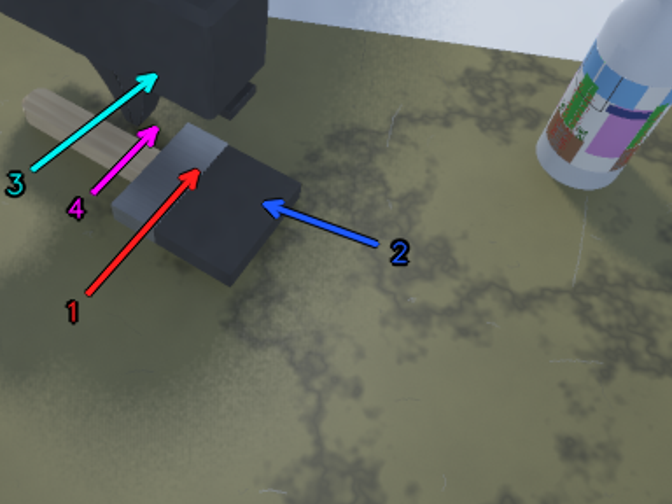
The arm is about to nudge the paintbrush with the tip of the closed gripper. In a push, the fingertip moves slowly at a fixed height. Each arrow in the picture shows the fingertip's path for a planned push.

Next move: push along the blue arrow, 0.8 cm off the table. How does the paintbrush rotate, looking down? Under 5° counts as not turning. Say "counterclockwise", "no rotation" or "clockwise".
no rotation
